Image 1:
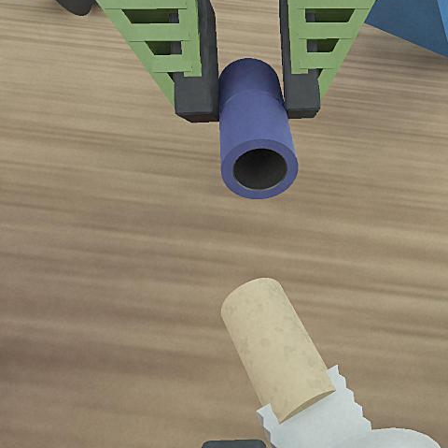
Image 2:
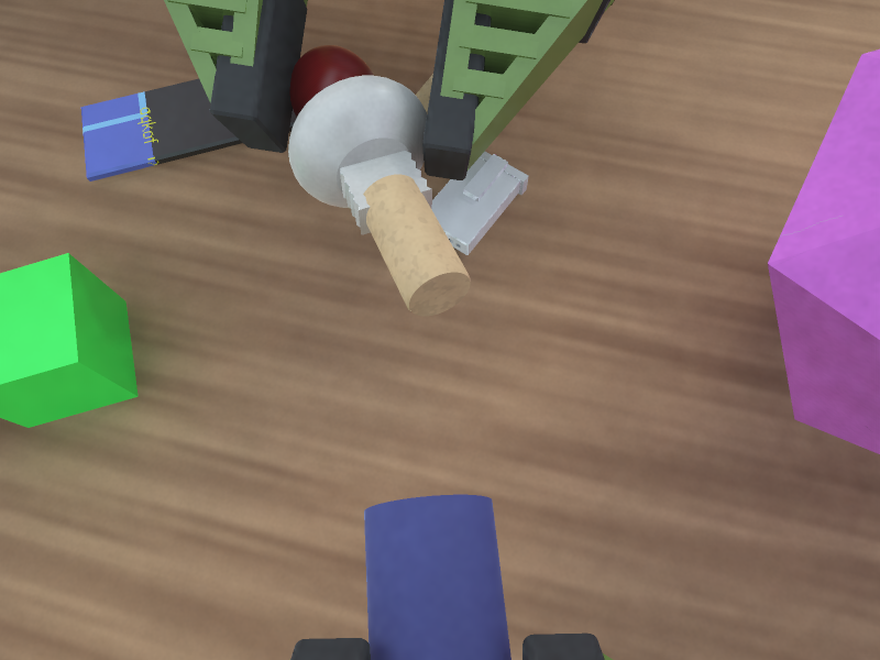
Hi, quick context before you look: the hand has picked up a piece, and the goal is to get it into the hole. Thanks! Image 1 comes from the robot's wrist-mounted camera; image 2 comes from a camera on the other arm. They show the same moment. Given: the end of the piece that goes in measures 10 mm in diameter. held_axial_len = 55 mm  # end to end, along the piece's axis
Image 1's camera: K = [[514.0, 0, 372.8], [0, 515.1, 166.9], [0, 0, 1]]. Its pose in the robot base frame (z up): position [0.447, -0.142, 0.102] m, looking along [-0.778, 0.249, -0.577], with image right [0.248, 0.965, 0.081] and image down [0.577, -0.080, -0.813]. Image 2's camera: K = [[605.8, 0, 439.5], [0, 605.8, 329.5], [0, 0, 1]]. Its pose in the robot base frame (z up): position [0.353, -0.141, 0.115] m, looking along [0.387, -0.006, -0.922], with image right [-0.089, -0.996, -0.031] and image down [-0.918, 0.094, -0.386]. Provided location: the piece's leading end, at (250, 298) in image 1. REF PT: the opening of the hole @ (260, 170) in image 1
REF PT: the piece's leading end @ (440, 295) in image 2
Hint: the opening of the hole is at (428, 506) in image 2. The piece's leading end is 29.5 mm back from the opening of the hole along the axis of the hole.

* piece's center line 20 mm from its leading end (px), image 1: (308, 412)
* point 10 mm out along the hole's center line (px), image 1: (264, 203)
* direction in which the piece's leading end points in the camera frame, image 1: [-0.53, -0.63, 0.57]
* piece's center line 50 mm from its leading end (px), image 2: (331, 89)
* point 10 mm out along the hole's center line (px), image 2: (422, 424)
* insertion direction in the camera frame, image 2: [0.09, 0.91, -0.41]
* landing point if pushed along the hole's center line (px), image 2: (461, 506)
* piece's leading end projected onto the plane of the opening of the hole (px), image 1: (241, 182)
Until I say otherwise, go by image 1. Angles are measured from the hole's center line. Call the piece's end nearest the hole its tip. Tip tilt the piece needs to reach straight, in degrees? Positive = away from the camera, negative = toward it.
+7.1°
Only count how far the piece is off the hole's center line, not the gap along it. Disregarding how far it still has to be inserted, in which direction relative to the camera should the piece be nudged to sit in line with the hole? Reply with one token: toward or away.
toward
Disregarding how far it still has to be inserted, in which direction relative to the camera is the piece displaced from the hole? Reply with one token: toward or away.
away
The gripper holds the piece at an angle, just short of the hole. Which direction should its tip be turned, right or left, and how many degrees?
Right, 18.3 degrees
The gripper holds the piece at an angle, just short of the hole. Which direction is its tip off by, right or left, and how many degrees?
Left, 18.3 degrees
